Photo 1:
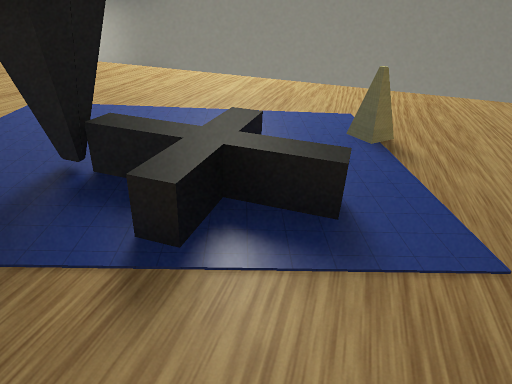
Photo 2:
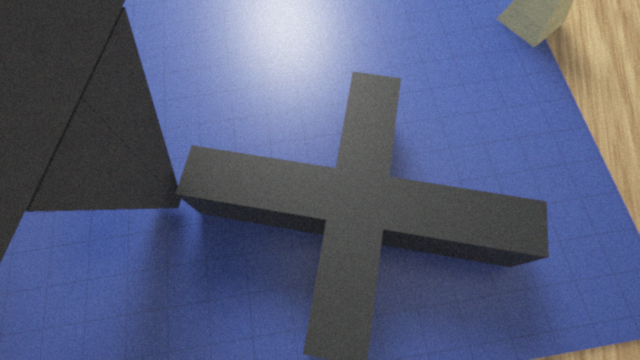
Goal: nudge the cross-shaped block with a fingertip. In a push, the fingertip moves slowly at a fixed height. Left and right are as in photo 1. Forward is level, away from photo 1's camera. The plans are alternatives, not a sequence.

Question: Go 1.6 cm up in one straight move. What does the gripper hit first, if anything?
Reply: Nothing

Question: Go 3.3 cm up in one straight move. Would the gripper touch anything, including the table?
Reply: No.

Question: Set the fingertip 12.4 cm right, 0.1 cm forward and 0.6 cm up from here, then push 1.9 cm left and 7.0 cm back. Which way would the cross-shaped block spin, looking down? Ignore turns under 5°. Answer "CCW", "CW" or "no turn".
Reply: CW
